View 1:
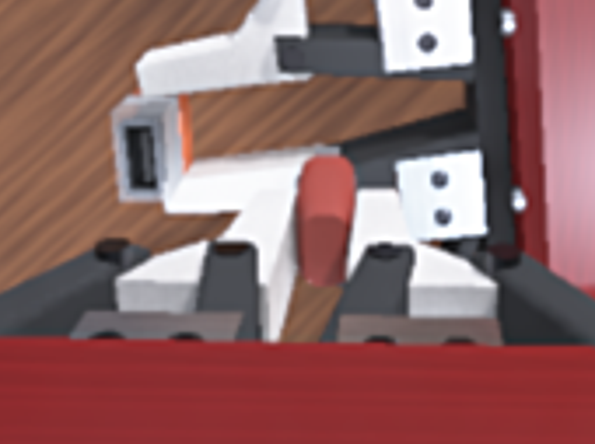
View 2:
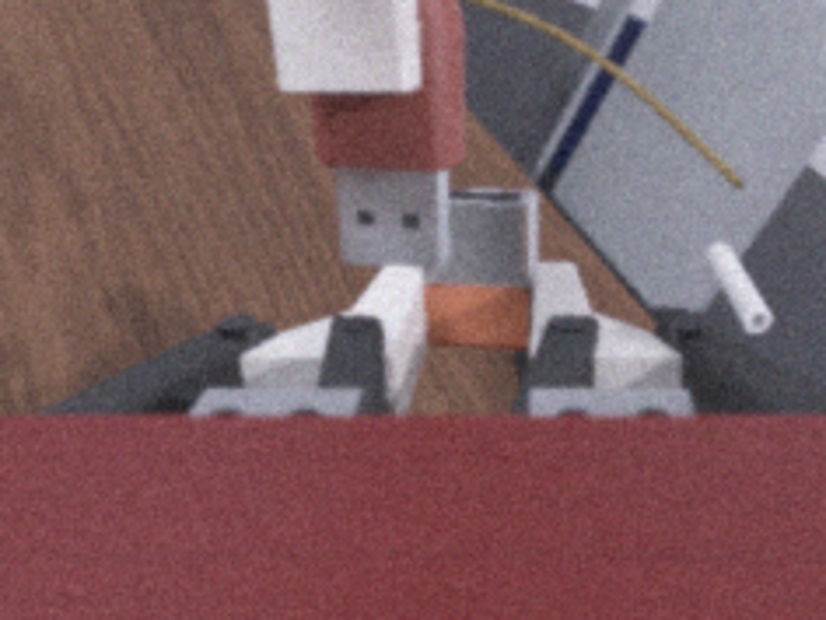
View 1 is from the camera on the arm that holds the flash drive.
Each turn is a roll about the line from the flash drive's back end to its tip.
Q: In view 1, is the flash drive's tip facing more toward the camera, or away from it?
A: away
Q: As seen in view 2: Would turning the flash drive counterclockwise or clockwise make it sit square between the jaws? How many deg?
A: clockwise, 0.1°
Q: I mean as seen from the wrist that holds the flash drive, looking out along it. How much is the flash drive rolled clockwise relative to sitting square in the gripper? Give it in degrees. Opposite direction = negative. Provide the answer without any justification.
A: -0.1
